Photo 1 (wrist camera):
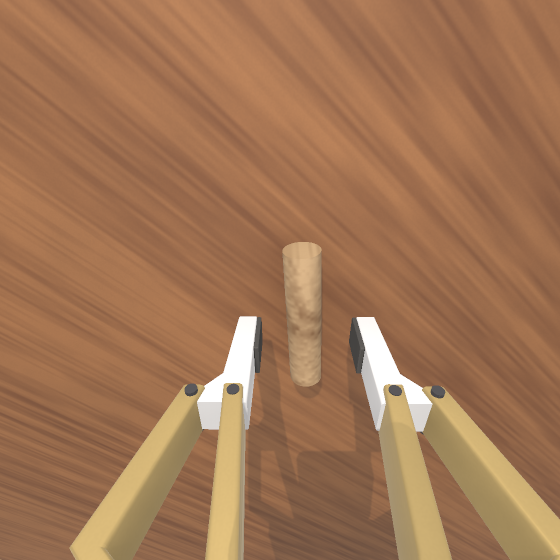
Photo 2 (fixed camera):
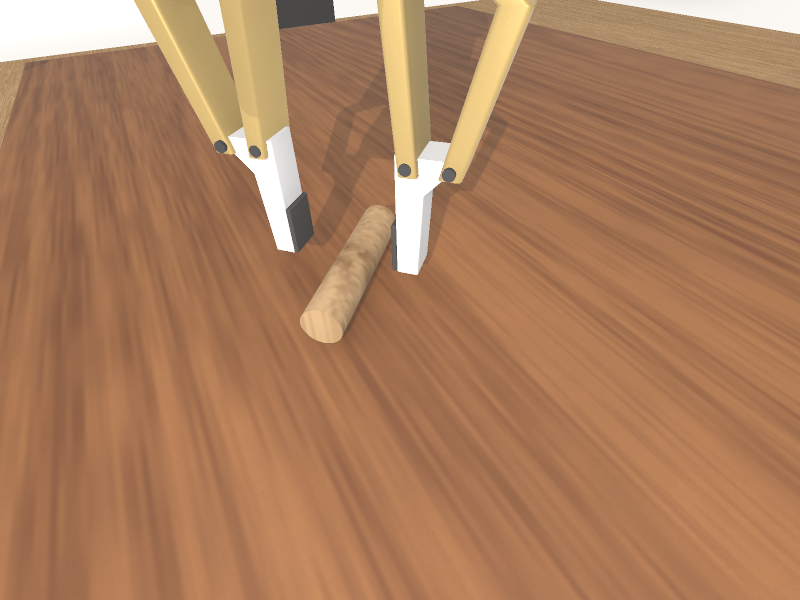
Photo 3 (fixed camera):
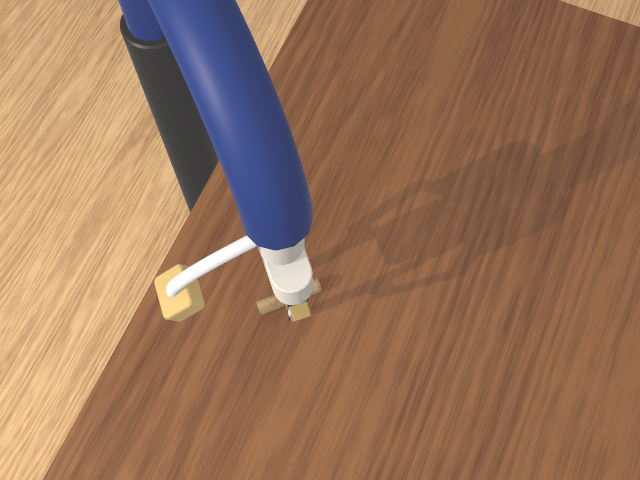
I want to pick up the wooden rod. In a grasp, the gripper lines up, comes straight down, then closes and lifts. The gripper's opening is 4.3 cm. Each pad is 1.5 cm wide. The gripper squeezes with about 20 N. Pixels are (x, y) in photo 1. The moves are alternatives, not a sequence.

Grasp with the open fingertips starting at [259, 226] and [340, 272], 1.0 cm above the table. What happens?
It slips out as the fingers close.

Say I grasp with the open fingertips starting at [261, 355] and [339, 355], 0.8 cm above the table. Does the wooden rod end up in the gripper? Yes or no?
Yes

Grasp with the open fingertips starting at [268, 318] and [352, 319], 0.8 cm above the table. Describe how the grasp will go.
It's held firmly, and lifts cleanly.

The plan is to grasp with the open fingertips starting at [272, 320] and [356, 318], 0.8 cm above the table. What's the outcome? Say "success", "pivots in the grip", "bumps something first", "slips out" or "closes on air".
success

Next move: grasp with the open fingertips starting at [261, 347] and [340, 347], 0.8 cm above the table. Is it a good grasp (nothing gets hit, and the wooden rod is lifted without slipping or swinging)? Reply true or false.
true

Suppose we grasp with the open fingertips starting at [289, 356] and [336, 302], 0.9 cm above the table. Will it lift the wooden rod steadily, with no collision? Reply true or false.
false

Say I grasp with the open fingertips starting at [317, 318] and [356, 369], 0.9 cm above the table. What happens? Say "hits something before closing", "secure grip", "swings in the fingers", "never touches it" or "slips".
hits something before closing

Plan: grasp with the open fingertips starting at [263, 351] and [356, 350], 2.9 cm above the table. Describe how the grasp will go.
The fingers miss it, and close on air.

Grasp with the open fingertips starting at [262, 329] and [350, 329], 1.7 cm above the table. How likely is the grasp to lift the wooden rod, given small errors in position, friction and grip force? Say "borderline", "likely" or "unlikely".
unlikely
